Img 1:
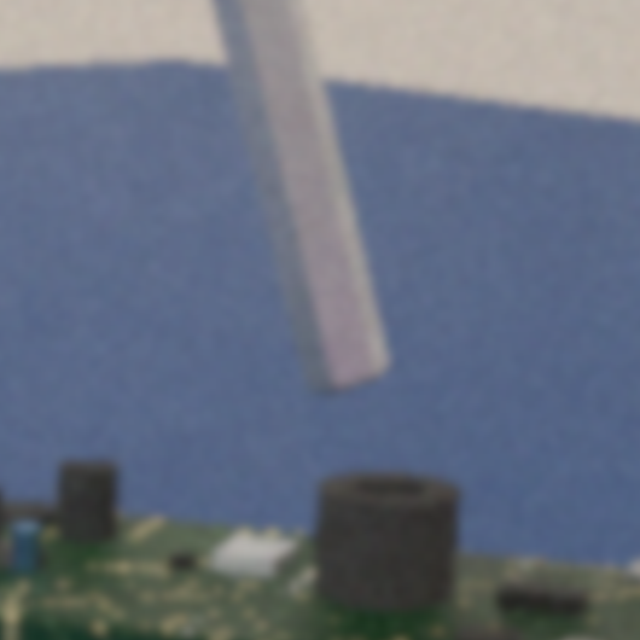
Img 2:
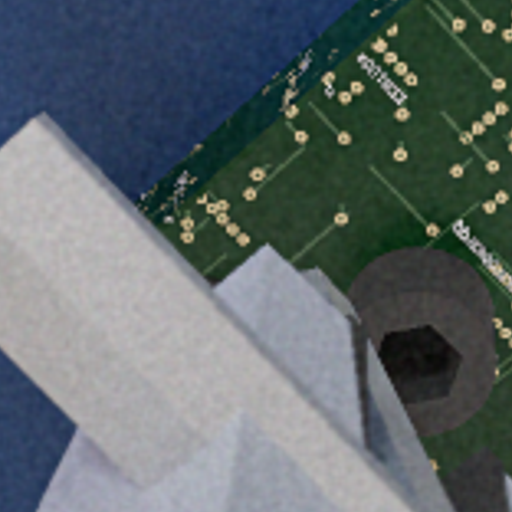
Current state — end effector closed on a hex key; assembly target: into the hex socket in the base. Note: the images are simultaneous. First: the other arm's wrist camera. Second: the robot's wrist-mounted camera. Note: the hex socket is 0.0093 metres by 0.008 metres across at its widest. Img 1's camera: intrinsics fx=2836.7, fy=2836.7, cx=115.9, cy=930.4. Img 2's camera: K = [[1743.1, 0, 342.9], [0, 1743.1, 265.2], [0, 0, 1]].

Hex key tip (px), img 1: (349, 381)
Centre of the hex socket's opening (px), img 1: (389, 487)
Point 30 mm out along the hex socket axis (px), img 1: (404, 206)
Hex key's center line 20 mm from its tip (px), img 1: (302, 188)
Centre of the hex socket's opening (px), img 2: (416, 365)
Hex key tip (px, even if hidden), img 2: (302, 314)
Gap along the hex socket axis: 14 mm
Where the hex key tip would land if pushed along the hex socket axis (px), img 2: (314, 254)
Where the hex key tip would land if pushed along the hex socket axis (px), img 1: (342, 516)
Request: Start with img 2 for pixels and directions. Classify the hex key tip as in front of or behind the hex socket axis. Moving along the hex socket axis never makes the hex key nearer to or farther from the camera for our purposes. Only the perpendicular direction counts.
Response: In front
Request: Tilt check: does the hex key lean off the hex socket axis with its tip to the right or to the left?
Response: Left
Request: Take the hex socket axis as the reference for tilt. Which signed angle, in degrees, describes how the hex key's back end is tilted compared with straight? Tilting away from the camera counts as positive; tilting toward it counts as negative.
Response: -15°
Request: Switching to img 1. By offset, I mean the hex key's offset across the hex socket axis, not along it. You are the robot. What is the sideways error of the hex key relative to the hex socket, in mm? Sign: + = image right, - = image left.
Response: -5 mm
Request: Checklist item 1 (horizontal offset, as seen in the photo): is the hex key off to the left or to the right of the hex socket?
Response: Left
